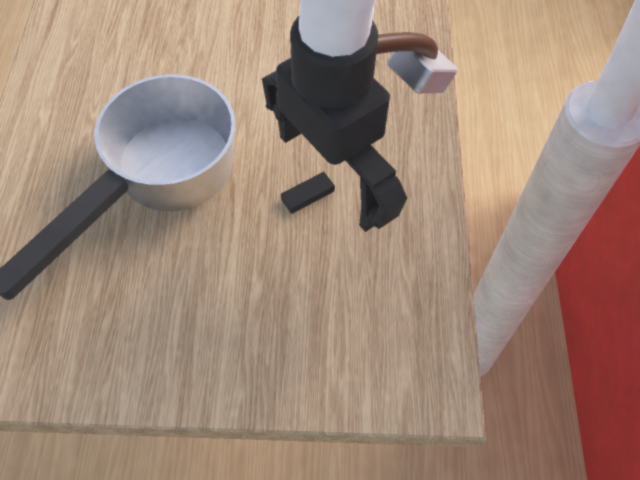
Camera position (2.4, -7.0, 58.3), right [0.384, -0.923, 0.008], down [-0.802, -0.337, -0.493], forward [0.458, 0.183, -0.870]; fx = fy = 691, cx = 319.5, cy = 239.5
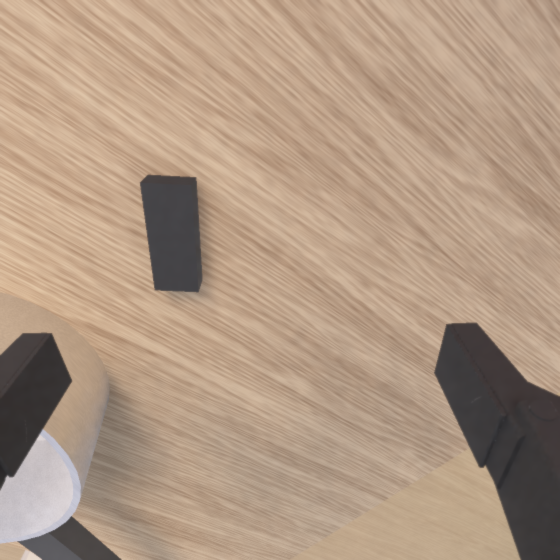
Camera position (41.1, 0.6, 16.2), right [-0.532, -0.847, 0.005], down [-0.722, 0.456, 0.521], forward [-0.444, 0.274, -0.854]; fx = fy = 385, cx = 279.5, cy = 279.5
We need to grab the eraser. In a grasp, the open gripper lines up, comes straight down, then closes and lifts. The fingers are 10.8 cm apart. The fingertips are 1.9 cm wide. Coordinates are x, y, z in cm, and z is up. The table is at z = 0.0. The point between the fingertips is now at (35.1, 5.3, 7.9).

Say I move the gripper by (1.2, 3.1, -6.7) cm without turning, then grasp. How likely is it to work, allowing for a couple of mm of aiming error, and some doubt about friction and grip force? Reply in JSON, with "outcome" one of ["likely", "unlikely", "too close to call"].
{"outcome": "too close to call"}
